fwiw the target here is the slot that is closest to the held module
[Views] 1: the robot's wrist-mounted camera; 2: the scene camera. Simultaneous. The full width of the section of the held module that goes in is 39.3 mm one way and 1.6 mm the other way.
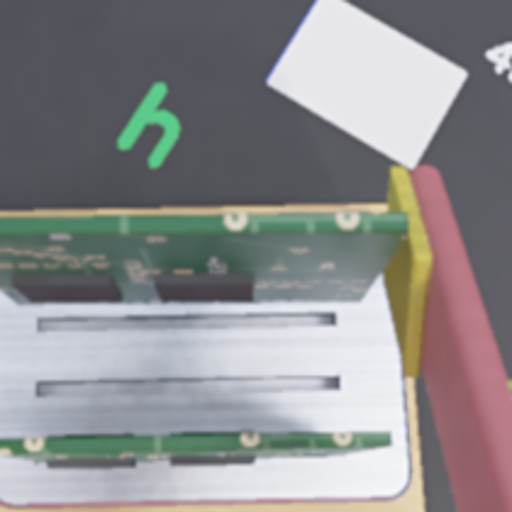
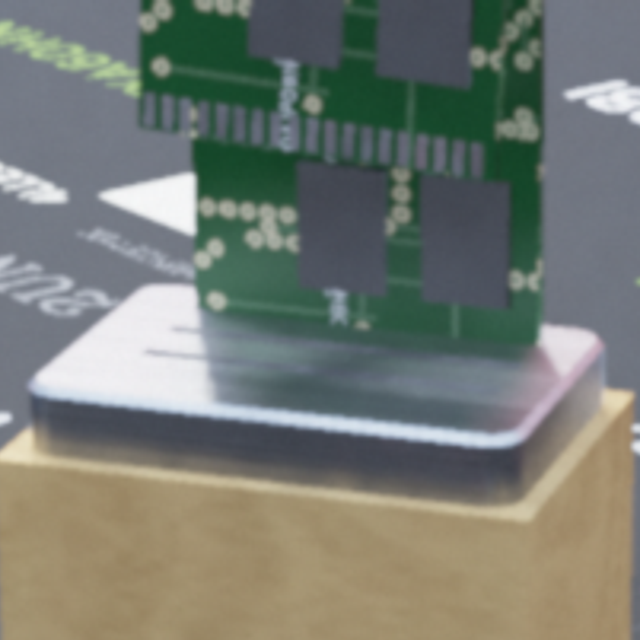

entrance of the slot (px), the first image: (186, 321)
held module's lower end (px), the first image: (188, 297)
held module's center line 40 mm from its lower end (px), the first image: (172, 237)
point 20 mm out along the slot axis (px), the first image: (188, 301)
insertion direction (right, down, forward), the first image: [0.00, 0.36, 0.93]
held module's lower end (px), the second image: (317, 153)
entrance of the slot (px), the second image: (319, 371)
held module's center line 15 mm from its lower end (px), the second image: (321, 14)
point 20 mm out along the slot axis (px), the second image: (317, 190)
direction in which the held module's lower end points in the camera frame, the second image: [-0.08, 0.91, 0.42]
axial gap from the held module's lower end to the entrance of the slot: 24 mm
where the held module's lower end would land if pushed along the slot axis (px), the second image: (320, 371)
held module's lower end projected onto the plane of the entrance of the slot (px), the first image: (186, 321)
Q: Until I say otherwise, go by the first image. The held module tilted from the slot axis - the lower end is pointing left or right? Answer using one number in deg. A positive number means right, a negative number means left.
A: 2.7
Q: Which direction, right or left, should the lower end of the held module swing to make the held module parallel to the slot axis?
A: left
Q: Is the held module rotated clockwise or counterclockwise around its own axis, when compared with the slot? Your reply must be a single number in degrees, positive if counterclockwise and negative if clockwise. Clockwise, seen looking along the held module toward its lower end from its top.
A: -1.1
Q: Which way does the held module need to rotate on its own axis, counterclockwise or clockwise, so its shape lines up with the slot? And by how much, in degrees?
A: counterclockwise, 1.1°
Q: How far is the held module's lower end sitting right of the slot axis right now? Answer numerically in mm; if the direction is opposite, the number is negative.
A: 0
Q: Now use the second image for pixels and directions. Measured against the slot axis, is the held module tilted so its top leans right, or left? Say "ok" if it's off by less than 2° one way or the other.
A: right
